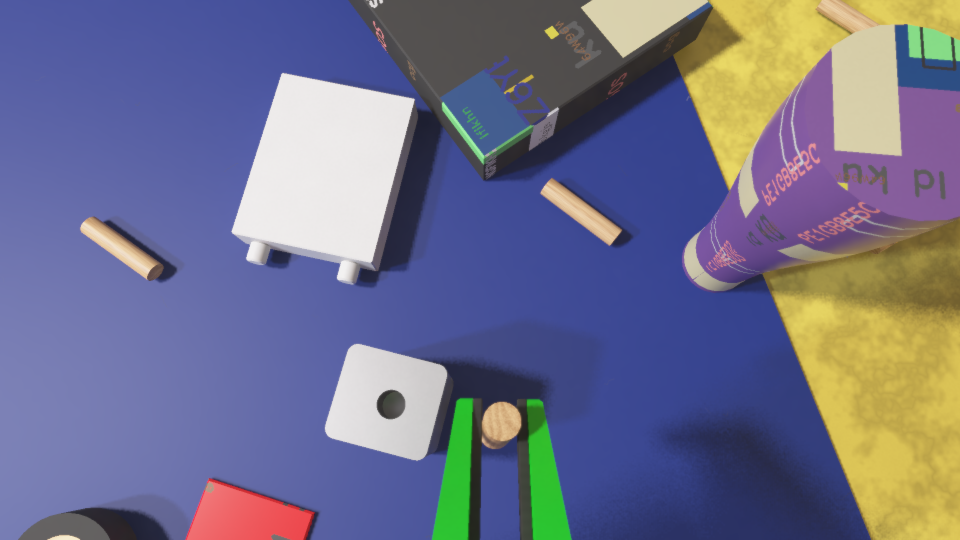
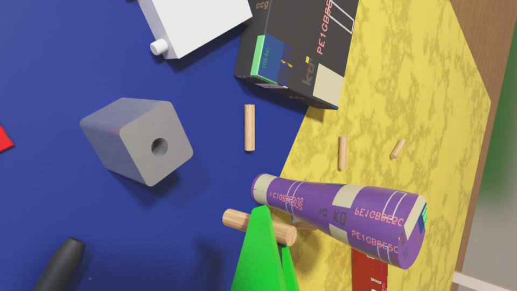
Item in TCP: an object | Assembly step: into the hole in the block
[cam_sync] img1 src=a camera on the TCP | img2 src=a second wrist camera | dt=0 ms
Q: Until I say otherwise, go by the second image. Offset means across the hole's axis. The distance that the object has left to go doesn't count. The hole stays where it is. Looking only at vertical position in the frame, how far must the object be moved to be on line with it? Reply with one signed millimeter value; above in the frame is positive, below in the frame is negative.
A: +17.7 mm
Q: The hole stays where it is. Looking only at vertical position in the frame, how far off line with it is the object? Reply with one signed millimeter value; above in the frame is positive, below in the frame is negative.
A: -17.7 mm
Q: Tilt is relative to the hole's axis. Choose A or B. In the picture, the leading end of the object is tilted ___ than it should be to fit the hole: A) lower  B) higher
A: A
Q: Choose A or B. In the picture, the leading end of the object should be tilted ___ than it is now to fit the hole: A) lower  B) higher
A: B
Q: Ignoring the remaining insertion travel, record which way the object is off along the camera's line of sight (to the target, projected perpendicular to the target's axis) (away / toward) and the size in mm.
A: Away, 21.9 mm
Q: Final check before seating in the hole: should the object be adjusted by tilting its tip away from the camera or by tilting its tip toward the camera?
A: It should be adjusted by tilting its tip 3° away from the camera.
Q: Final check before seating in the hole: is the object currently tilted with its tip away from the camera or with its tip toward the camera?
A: It is tilted with its tip 3° toward the camera.
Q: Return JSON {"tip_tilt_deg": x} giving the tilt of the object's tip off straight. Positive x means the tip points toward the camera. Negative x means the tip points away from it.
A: {"tip_tilt_deg": 3}
